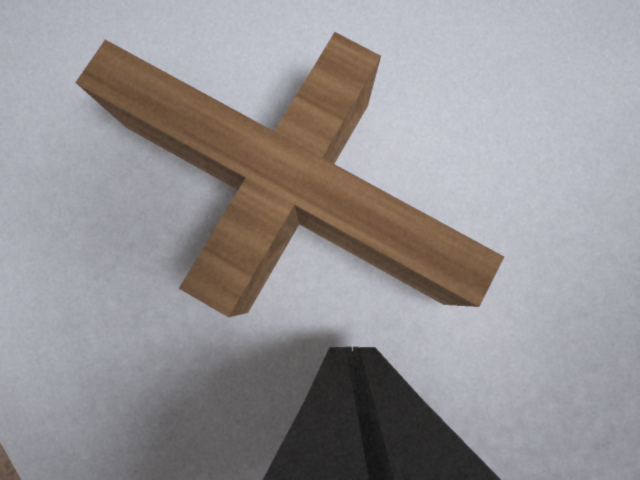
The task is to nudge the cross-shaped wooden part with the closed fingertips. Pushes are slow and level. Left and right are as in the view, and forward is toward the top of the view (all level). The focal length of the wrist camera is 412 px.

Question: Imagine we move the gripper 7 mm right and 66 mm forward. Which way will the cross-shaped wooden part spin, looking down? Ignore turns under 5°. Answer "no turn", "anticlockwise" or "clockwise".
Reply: anticlockwise
